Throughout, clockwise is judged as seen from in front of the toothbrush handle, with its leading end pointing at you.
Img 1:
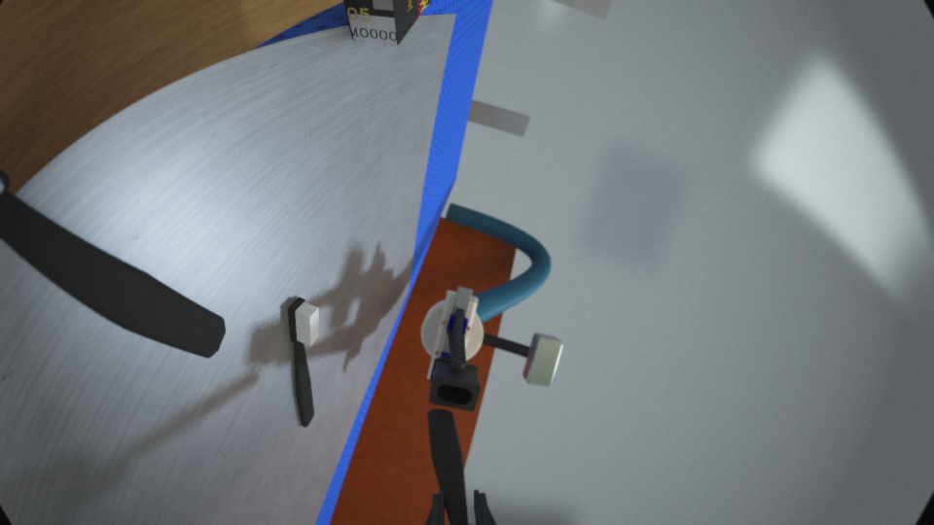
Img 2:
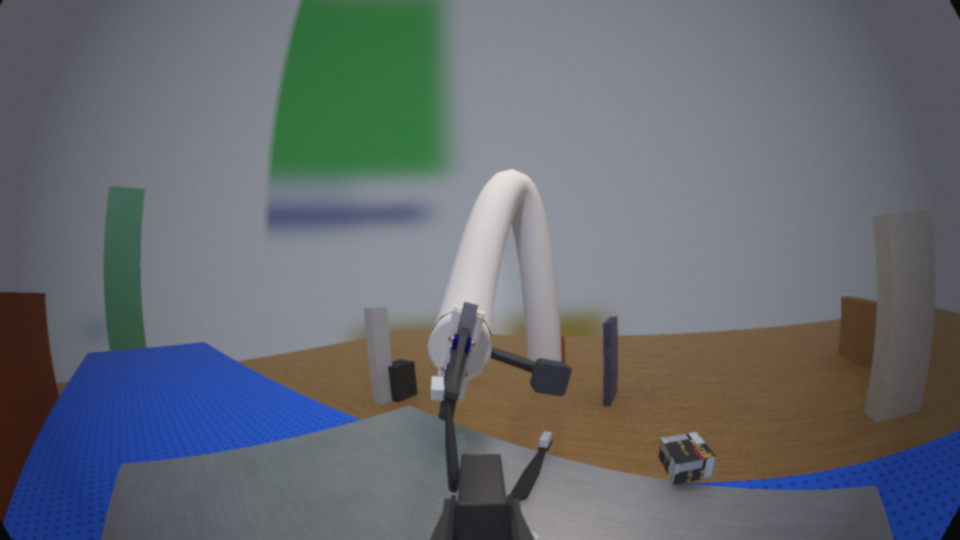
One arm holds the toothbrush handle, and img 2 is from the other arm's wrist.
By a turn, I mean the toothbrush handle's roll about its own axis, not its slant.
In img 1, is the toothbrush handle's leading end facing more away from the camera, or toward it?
away
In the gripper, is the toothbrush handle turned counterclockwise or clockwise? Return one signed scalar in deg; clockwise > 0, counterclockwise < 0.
-9
